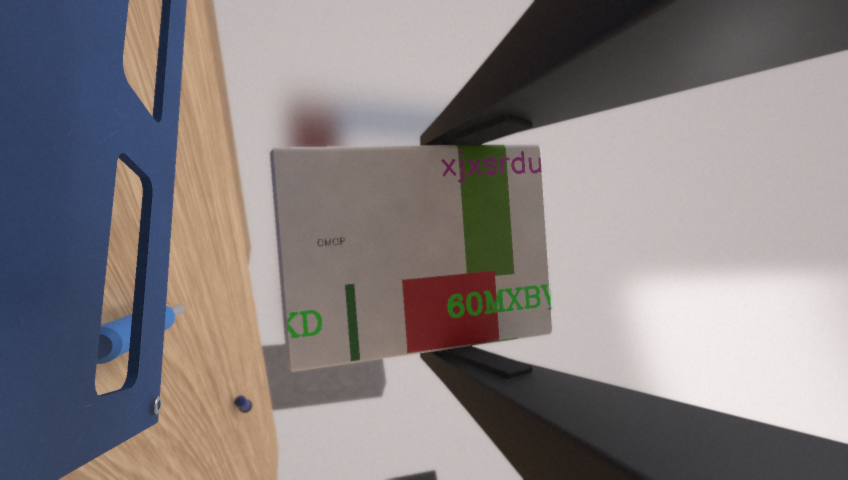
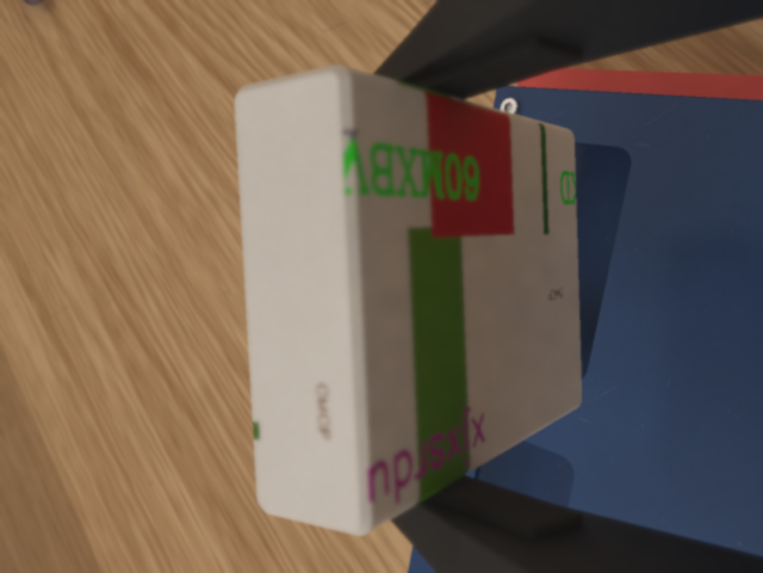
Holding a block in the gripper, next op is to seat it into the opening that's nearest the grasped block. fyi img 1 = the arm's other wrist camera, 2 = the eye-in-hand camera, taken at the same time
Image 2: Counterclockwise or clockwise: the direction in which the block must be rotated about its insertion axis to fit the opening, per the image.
clockwise
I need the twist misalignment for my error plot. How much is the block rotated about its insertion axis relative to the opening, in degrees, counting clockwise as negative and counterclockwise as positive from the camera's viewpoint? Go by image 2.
13°
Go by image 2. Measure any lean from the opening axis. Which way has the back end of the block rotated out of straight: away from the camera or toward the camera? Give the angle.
Toward the camera, 4°
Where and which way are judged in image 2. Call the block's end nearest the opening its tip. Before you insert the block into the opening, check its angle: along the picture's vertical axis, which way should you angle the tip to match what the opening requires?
Down
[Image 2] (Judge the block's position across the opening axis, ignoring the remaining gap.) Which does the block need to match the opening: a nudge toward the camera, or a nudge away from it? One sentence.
It needs a nudge away from the camera.
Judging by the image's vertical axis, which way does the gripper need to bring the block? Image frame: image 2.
Up
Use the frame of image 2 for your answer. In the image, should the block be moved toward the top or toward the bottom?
Top
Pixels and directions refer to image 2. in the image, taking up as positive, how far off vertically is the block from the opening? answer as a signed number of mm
-2.2 mm
